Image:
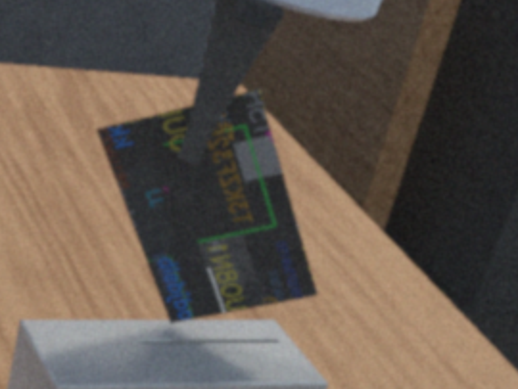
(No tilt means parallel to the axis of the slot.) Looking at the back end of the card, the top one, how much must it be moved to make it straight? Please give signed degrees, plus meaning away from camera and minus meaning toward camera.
+17°
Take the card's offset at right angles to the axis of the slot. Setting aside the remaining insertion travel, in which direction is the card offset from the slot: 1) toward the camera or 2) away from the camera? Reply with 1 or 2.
2
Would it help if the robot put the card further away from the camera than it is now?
No
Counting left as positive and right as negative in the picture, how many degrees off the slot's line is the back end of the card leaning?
26°
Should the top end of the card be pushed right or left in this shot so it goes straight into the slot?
Right.
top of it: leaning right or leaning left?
left
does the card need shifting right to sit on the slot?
no
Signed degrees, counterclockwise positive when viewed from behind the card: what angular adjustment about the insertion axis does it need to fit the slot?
+26
